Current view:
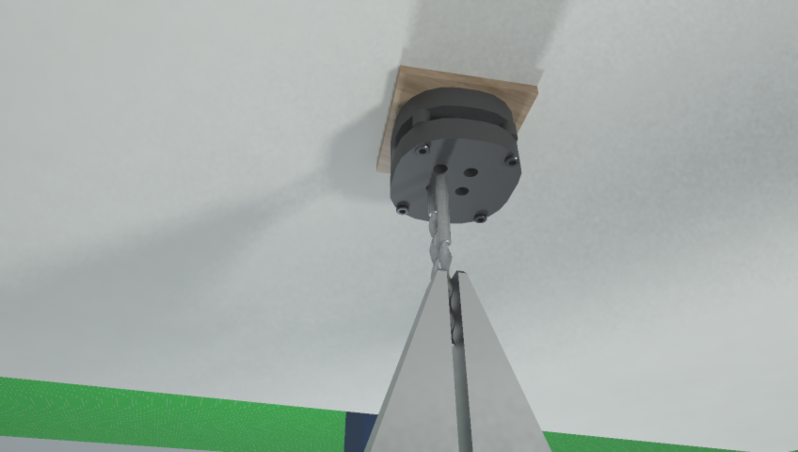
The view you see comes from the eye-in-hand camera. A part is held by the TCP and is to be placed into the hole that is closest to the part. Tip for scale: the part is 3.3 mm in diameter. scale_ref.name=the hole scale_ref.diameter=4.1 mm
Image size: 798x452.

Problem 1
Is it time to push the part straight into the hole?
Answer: Yes. It's lined up and straight, so slide it straight in.

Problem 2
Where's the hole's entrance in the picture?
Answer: (440, 168)

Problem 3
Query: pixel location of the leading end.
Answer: (441, 177)

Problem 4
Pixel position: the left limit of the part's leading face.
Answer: (435, 177)

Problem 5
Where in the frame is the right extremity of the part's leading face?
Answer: (447, 177)

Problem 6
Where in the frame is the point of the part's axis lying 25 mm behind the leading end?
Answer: (445, 255)

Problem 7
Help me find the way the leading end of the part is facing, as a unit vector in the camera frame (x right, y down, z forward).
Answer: [0.00, -0.83, 0.55]

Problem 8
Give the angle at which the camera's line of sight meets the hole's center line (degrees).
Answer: 50 degrees

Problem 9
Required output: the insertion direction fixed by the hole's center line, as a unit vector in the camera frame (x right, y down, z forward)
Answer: [0.00, -0.83, 0.56]

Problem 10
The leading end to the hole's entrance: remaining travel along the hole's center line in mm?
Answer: 3 mm

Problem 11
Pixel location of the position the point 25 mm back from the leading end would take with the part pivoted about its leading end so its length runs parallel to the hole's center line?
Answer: (445, 255)

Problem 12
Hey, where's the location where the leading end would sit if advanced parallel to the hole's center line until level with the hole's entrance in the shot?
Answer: (440, 168)

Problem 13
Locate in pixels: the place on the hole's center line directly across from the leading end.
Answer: (440, 177)
